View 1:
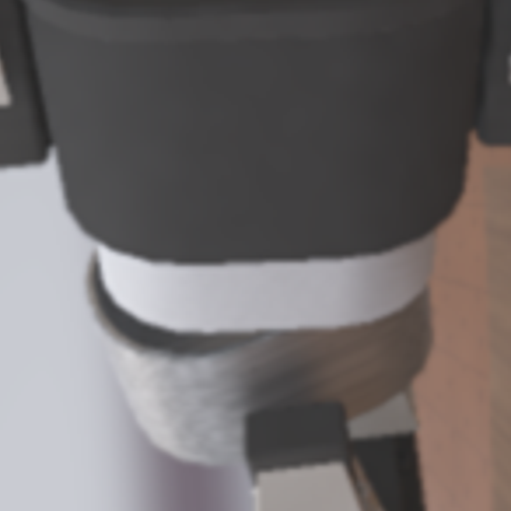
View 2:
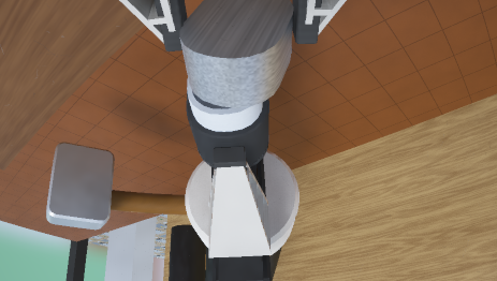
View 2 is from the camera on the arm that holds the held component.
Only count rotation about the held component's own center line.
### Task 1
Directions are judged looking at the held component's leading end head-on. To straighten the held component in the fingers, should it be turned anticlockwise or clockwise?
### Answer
clockwise

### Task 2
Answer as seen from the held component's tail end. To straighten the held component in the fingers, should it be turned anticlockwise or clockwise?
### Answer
anticlockwise

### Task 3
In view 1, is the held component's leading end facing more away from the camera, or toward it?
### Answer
toward
